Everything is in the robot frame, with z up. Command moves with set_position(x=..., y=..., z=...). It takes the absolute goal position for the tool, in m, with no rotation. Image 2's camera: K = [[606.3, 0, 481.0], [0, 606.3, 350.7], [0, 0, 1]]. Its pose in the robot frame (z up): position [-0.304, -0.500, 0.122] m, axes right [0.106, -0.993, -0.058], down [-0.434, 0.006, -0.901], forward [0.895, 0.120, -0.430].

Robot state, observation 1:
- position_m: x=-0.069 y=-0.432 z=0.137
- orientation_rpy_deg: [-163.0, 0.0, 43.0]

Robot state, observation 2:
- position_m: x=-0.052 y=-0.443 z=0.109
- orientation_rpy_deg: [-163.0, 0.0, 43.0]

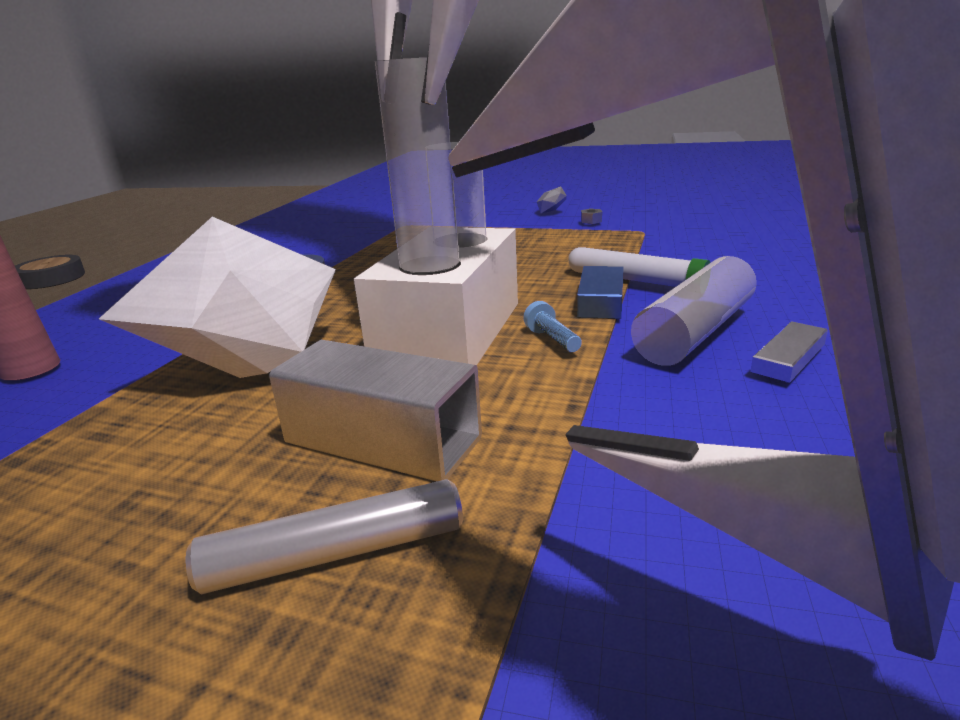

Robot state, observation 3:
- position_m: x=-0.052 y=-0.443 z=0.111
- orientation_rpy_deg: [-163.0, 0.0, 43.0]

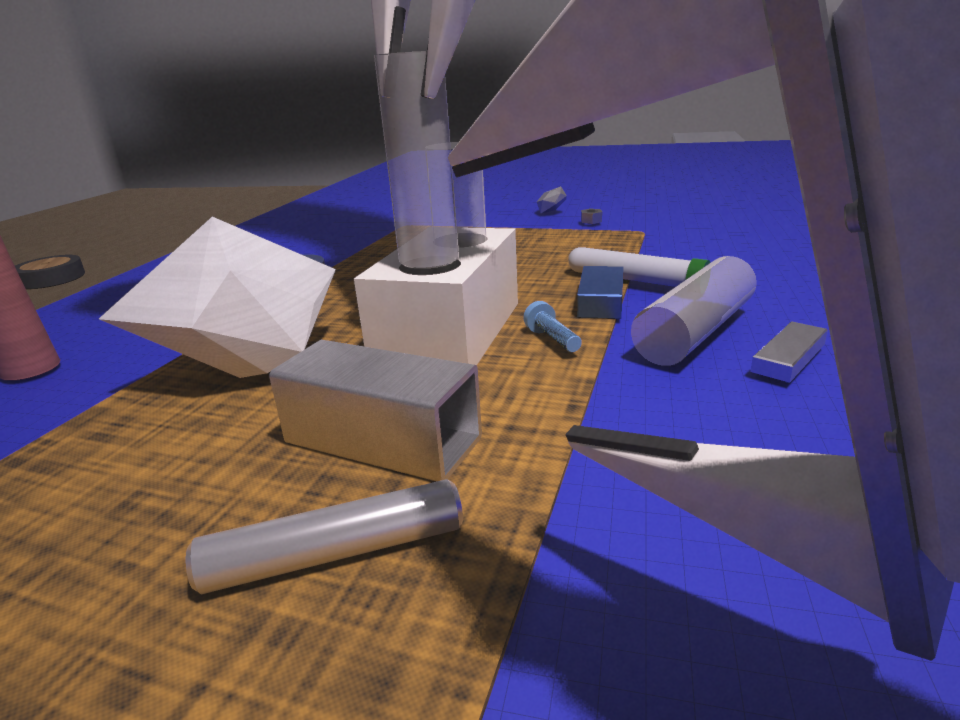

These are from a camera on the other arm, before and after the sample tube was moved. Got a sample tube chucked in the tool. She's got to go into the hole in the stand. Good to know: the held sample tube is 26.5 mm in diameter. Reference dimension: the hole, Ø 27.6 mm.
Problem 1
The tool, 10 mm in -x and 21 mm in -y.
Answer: set_position(x=-0.062, y=-0.464, z=0.111)
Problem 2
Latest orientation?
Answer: [-163.0, 0.0, 43.0]
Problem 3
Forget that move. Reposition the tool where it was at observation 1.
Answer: set_position(x=-0.069, y=-0.432, z=0.137)
